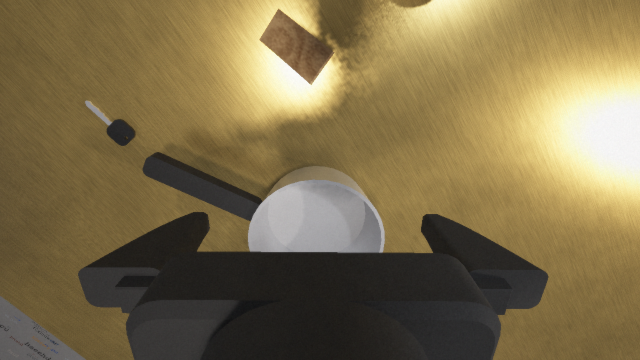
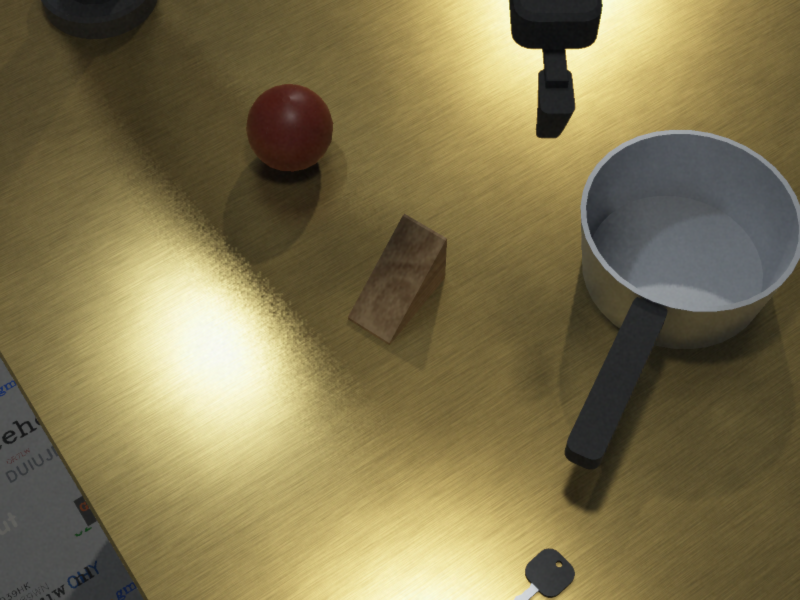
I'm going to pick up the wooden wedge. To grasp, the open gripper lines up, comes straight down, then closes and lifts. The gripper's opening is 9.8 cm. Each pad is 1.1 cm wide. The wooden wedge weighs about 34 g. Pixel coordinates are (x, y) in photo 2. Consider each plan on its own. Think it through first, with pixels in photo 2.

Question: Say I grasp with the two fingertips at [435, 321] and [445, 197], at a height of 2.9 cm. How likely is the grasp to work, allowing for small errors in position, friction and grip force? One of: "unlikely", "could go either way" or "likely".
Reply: Way in: clear.
The fingers overlap it by 1.9 cm from their tips.
They meet a corner or a slope.
That's too steep for friction to hold.
Answer: unlikely

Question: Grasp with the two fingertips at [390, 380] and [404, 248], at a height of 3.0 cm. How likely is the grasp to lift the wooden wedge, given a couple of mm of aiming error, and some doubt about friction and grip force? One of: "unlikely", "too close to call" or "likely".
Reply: Way in: a finger hits the wooden wedge at [412, 226].
Answer: unlikely
